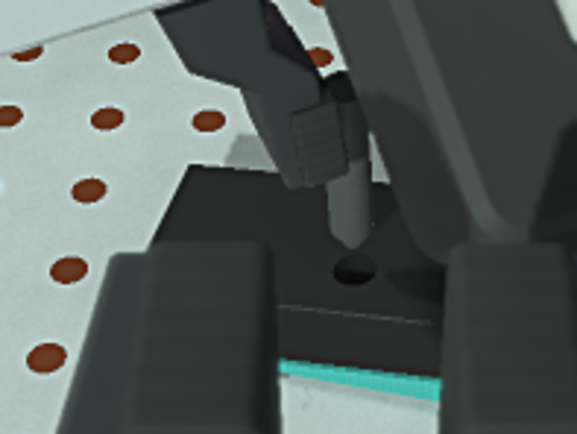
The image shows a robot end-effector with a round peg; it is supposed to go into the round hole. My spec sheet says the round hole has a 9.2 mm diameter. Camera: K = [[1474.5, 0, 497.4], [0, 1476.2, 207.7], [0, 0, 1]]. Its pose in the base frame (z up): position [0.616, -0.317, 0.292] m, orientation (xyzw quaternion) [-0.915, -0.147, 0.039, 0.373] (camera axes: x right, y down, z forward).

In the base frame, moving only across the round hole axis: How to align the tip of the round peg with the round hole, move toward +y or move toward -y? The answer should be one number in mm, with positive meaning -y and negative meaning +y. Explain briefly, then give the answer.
Move to the right ≈ -0.6 mm, along [0.87, 0.48, 0.09]
Move further from the camera ≈ -0.4 mm, along [-0.48, 0.88, -0.04]
y: -0.6 × 0.48 + -0.4 × 0.88 = -0.6 mm
So: 0.6
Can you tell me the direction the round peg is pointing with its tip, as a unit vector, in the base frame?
[0.01, 0.01, -1.00]
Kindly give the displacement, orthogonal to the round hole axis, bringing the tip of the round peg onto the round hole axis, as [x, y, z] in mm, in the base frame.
[-0.3, -0.7, 0.0]
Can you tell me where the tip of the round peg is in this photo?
(353, 242)
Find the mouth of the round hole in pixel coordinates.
(355, 269)
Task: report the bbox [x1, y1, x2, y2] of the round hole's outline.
[333, 253, 377, 286]
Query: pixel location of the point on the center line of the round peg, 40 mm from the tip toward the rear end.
(344, 95)
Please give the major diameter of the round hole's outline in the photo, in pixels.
45 px
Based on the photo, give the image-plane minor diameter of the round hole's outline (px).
32 px
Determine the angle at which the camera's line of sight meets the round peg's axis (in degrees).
42°
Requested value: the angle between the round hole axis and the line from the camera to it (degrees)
44°
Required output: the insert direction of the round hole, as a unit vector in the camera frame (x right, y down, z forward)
[0.06, 0.71, 0.70]
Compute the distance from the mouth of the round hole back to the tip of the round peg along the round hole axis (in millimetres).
7.5 mm
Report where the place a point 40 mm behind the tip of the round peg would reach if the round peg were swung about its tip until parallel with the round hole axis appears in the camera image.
(325, 92)
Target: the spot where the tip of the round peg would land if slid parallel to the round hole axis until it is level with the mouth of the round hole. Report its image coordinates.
(357, 267)
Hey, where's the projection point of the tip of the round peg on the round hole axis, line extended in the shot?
(350, 244)
